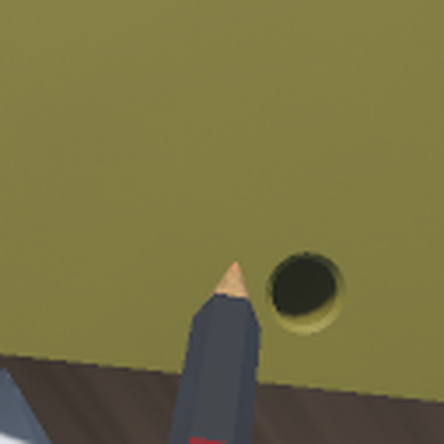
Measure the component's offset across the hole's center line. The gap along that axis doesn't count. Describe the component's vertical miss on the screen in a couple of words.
Too far up
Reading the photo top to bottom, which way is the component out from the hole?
Toward the top
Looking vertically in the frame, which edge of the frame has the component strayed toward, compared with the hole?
The top edge
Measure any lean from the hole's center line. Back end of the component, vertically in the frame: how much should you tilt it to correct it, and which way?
13°, up
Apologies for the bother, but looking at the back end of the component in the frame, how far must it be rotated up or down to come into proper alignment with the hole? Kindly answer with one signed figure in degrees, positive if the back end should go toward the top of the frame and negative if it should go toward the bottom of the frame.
+13°
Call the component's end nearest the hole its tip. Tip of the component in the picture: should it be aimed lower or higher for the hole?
lower
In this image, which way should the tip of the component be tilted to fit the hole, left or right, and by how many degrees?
Left, 12 degrees
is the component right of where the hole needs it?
no
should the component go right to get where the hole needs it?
yes
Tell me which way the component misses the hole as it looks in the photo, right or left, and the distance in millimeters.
Left, 8.4 millimeters
